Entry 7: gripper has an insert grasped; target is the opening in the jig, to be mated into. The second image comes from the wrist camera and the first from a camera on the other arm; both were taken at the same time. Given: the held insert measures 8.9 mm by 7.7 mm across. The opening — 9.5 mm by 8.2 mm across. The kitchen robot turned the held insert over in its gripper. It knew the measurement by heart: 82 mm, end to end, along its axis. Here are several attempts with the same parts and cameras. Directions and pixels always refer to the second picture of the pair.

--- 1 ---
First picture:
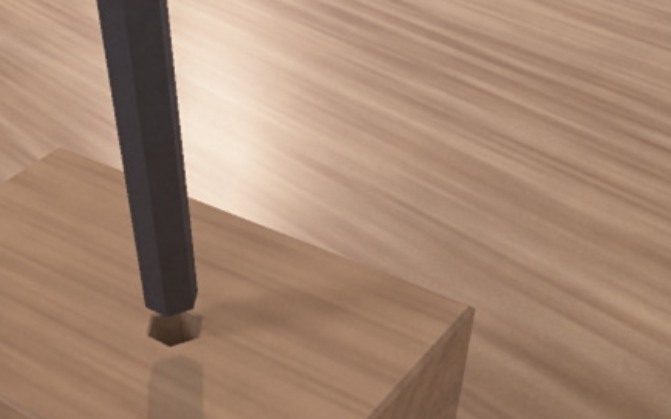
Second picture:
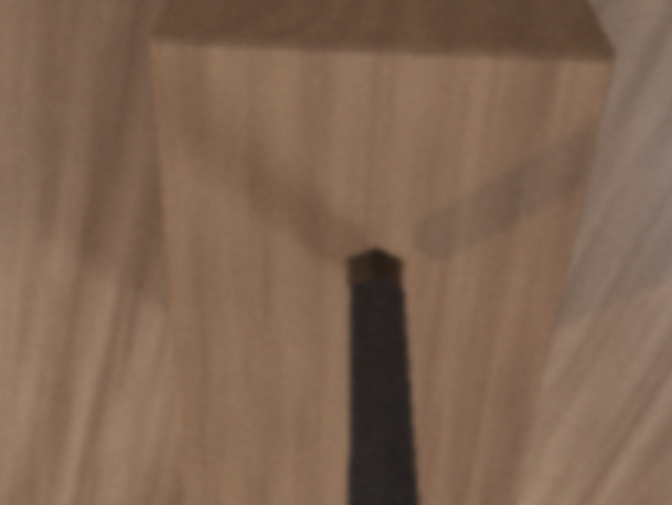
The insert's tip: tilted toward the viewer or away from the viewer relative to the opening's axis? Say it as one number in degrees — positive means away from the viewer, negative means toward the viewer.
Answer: 0.0

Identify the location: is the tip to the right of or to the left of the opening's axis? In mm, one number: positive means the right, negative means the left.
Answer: 0.0

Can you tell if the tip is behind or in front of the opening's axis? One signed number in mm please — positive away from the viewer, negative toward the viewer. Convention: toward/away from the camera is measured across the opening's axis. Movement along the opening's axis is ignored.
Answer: 0.0

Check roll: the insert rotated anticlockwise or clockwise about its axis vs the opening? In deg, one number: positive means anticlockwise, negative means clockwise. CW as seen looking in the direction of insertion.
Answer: 0.0

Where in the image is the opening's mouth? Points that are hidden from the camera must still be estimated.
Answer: (375, 273)

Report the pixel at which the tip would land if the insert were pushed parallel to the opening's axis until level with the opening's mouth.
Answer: (375, 273)

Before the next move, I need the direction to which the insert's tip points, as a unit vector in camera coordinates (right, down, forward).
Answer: [0.06, -0.51, 0.86]

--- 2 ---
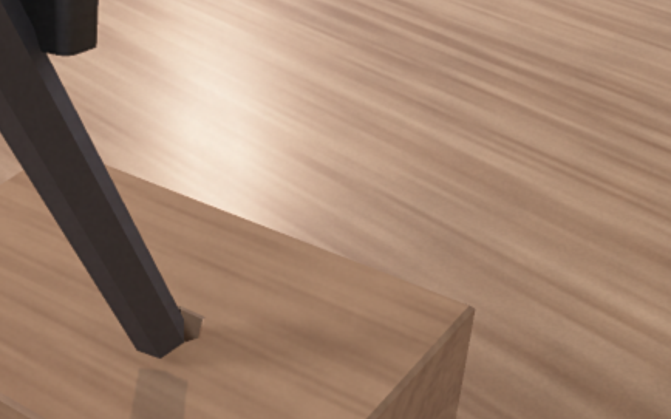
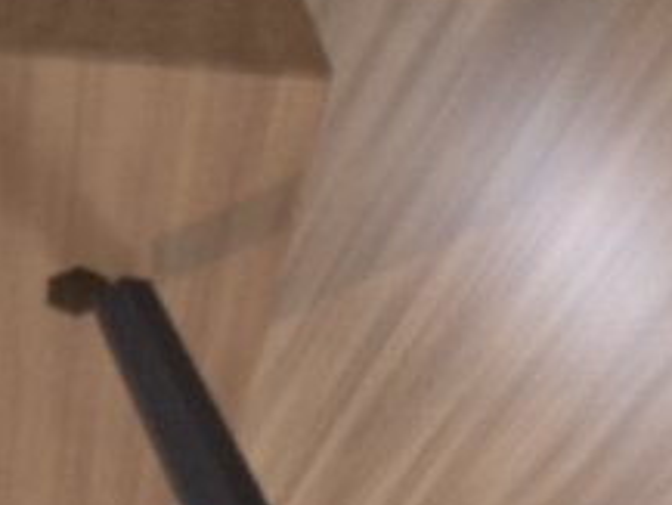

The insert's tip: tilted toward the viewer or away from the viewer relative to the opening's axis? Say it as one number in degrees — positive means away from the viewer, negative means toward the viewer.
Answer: -1.7

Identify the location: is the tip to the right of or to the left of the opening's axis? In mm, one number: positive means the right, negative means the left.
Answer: +5.8

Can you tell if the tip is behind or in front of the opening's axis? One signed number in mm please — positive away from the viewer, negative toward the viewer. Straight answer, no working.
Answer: -1.7

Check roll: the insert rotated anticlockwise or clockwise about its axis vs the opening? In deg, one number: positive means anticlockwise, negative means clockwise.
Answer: +6.8

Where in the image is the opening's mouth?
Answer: (78, 292)

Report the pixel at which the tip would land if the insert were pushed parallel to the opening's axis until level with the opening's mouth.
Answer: (122, 282)

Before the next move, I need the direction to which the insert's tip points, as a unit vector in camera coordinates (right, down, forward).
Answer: [-0.47, -0.54, 0.70]

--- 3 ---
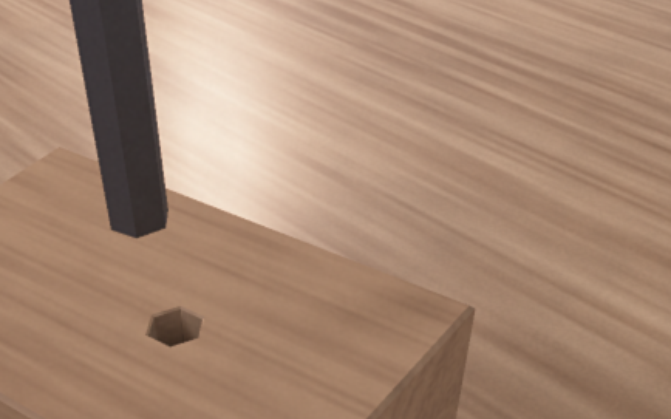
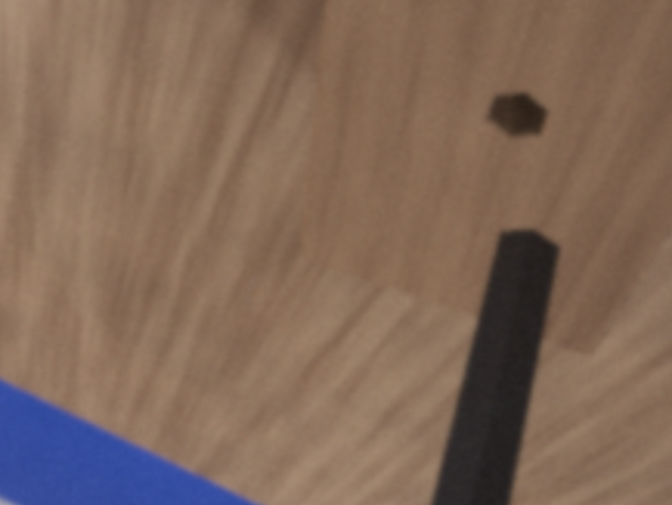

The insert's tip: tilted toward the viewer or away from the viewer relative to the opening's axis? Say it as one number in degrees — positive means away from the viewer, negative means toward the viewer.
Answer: 0.0

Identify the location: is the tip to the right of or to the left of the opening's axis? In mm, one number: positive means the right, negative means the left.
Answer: +5.5

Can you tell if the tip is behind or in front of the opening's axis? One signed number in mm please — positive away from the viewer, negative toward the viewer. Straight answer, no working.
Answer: -0.8

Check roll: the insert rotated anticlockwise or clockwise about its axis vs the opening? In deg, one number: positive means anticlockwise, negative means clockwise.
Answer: +5.7

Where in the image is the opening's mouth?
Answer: (517, 115)

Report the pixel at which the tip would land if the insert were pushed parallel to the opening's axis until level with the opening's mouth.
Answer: (556, 121)

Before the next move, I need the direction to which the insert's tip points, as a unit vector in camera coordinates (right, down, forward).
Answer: [0.35, -0.68, 0.64]
